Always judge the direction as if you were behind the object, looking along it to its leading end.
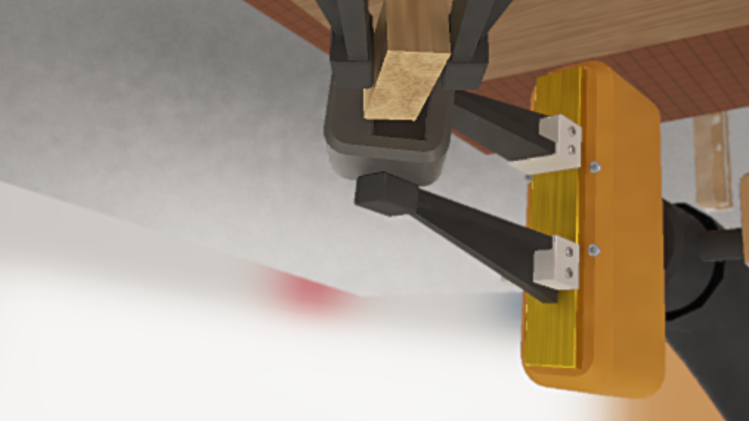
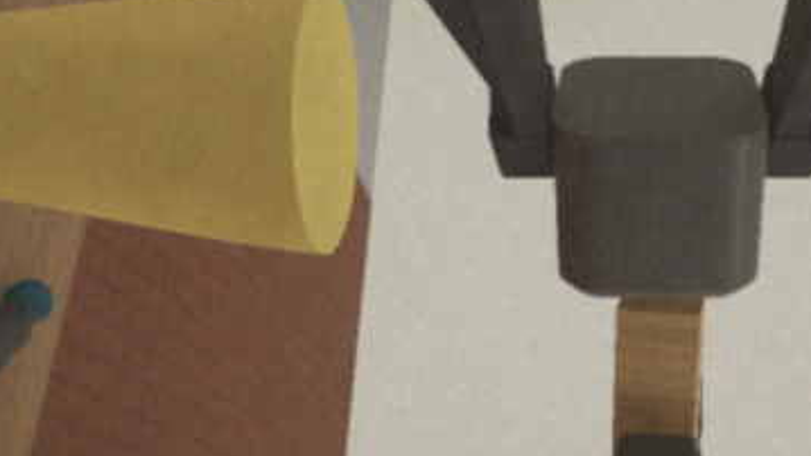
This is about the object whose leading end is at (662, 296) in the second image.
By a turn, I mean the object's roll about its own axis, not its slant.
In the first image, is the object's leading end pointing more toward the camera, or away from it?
away
